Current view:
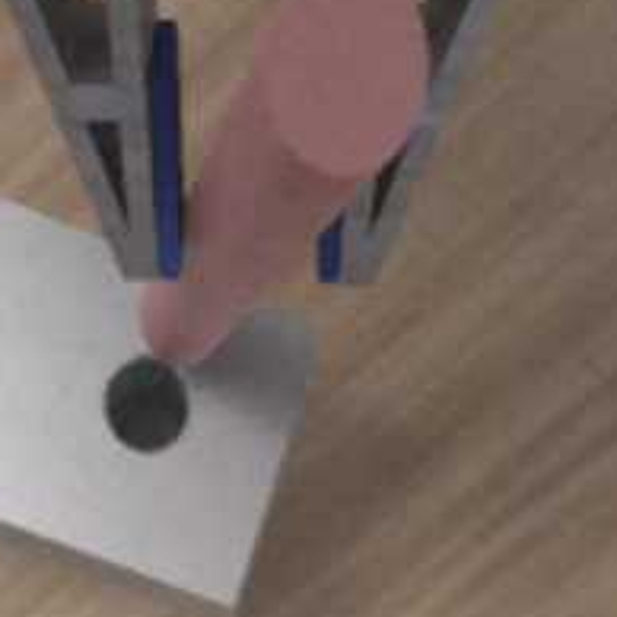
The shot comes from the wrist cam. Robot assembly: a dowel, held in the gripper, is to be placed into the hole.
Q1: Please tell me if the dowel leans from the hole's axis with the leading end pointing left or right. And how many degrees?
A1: Left, 8 deg
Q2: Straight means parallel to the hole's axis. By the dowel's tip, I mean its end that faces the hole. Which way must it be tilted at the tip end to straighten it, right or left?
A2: right
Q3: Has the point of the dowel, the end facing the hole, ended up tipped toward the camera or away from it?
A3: Away from it
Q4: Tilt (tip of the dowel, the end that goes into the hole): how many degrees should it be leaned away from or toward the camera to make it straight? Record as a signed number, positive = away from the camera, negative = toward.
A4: -10°
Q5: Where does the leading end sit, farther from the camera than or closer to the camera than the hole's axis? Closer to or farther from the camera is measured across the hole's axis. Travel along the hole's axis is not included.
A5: Farther
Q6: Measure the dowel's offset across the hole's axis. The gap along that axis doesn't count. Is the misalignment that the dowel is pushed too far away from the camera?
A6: Yes
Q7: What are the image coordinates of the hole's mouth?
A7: (146, 403)
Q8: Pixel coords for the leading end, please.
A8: (180, 316)
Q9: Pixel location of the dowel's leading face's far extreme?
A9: (172, 265)
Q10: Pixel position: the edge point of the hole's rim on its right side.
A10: (187, 394)
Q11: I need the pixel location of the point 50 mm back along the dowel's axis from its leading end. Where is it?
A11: (264, 190)
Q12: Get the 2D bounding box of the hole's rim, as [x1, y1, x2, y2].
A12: [105, 355, 188, 449]
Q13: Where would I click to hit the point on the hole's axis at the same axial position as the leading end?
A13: (142, 386)
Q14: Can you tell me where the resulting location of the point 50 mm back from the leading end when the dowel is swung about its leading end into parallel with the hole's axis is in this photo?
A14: (151, 68)
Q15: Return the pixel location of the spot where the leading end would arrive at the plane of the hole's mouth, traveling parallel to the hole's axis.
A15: (182, 337)
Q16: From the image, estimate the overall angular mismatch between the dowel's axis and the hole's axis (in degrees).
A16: 13 deg
